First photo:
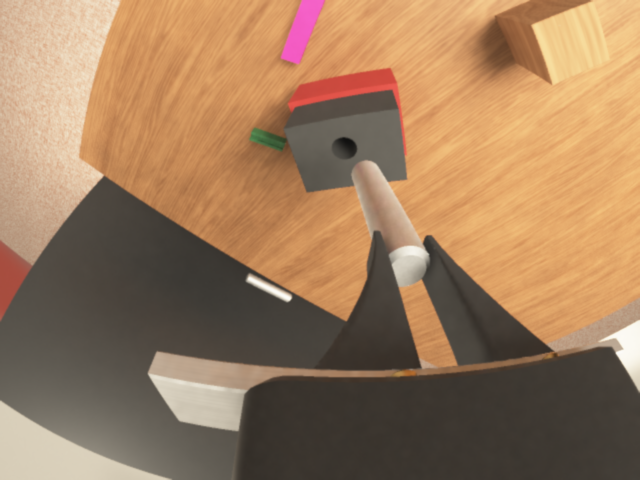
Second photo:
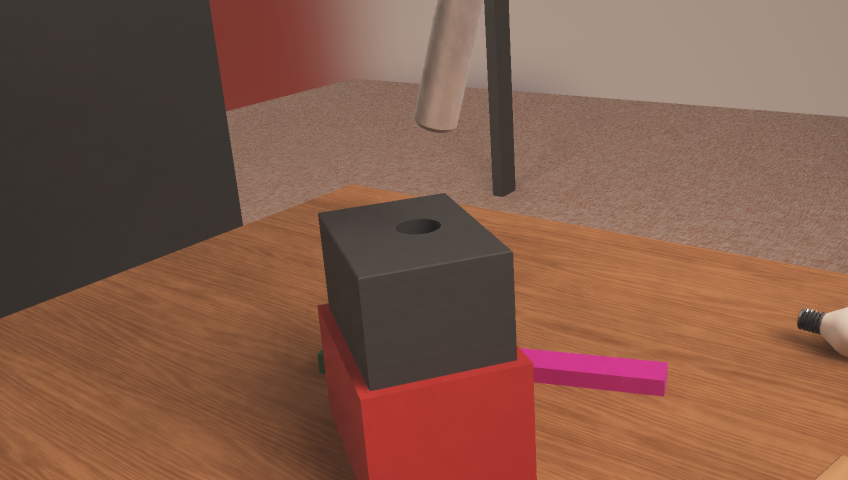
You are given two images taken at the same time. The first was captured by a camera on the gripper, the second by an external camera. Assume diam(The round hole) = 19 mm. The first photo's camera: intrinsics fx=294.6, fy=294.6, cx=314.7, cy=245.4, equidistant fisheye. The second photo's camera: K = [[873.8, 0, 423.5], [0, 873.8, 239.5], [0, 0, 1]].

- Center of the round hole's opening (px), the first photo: (344, 148)
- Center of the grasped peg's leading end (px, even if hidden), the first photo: (365, 173)
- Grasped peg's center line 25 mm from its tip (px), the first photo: (372, 189)
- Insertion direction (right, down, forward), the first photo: [0.13, -0.74, 0.67]
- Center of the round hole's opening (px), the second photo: (418, 226)
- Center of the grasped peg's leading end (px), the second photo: (434, 126)
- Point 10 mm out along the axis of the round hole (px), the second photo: (416, 203)
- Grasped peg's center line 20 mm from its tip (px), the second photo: (444, 76)
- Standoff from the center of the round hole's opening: 45.0 mm
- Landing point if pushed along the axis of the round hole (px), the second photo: (441, 236)
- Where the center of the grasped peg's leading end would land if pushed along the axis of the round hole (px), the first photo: (364, 139)

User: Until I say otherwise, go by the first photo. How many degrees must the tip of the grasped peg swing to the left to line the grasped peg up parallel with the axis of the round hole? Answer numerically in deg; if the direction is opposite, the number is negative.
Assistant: -7.6

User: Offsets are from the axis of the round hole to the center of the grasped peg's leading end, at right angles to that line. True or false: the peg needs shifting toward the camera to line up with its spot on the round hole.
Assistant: False

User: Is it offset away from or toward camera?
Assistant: Toward

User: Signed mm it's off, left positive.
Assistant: -14.4 mm

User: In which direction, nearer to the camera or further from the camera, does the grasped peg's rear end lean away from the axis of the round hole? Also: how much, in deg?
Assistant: 14.3 deg nearer

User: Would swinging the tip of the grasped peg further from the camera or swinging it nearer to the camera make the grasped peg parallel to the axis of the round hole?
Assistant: Nearer

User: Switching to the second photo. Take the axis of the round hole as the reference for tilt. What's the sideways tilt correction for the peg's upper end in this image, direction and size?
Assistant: Left, 14.5°

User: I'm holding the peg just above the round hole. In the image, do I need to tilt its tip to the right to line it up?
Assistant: Yes
